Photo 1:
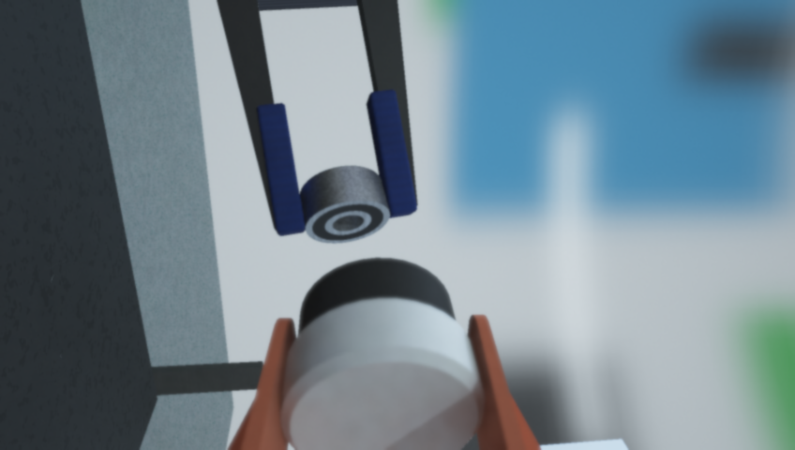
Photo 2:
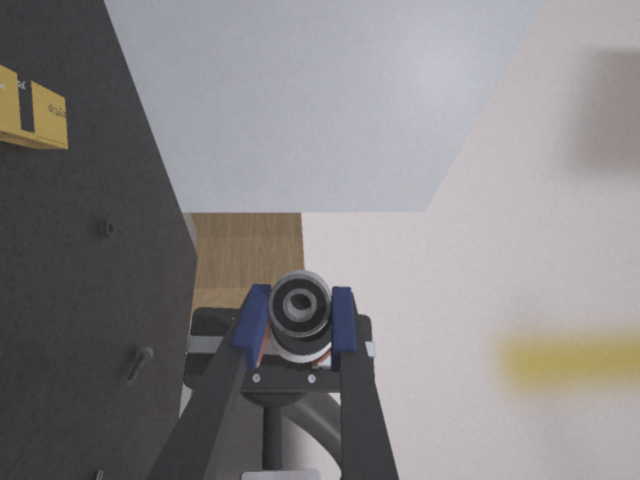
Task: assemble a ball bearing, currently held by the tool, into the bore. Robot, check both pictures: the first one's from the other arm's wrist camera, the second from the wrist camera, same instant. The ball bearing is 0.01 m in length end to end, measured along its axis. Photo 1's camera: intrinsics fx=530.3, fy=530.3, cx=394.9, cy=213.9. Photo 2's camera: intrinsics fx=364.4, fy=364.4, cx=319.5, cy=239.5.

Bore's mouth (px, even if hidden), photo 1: [376, 317]
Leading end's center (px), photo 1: [348, 223]
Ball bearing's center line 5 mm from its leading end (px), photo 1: [344, 205]
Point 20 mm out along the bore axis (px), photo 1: [371, 254]
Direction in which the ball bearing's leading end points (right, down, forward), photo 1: [0.23, 0.86, -0.46]
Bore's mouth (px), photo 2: [306, 316]
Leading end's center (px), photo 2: [301, 299]
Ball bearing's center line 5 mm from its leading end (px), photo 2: [300, 302]
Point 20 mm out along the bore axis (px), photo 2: [312, 304]
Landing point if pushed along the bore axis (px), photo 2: [294, 319]
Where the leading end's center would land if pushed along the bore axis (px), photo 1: [350, 314]
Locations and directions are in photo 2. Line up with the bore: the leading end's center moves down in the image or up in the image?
Up
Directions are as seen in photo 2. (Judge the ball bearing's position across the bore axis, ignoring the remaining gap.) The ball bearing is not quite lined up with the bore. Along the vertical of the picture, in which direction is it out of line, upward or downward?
Downward
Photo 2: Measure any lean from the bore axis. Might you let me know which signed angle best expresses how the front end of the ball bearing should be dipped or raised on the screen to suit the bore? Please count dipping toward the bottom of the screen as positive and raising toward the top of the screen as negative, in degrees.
+27.4°
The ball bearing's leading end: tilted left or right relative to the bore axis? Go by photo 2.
Right
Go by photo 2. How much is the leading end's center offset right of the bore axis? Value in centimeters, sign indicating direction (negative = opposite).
-0.51
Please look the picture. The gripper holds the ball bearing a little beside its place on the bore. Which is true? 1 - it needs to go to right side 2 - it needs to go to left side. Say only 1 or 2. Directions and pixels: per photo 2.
1
